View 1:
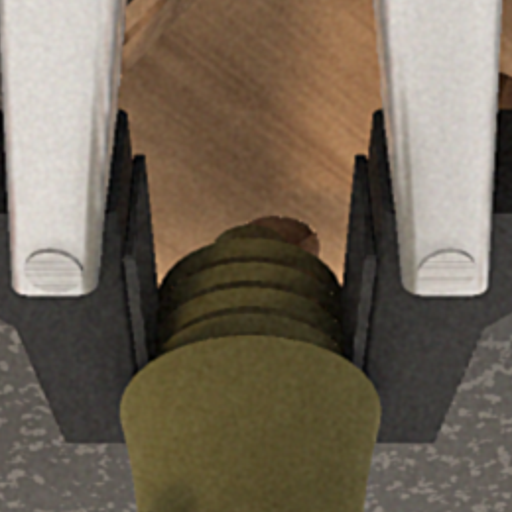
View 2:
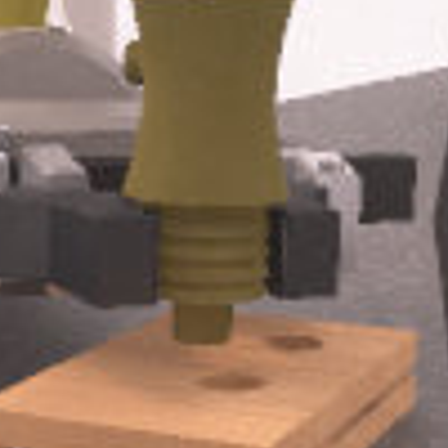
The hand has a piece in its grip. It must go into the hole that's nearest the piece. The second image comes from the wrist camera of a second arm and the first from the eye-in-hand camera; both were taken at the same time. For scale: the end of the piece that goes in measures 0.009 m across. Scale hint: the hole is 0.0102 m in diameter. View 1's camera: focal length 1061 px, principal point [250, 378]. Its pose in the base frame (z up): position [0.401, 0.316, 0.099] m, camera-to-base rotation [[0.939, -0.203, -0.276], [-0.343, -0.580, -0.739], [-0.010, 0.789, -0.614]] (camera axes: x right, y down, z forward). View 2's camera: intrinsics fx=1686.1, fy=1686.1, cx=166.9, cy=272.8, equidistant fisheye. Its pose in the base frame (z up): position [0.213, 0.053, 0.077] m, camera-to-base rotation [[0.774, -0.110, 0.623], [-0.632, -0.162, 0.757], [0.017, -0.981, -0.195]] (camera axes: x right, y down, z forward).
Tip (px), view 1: [250, 253]
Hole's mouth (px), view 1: [275, 250]
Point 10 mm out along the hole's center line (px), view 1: [275, 315]
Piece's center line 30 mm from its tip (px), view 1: [250, 490]
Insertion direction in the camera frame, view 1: [0.01, -0.79, 0.61]
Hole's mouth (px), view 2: [230, 381]
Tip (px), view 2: [201, 339]
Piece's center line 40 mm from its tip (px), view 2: [210, 72]
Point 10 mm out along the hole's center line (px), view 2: [232, 316]
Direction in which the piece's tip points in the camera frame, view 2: [-0.03, 0.98, 0.19]
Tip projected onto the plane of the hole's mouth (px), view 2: [200, 374]
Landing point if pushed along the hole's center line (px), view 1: [250, 217]
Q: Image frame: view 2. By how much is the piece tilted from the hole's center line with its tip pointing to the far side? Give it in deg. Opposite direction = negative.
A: 0
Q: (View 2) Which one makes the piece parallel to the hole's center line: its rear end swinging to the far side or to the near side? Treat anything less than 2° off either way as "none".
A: none
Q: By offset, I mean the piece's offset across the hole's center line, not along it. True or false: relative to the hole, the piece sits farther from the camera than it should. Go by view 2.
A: True
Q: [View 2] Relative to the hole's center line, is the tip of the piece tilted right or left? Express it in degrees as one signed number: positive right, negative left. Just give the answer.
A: -1
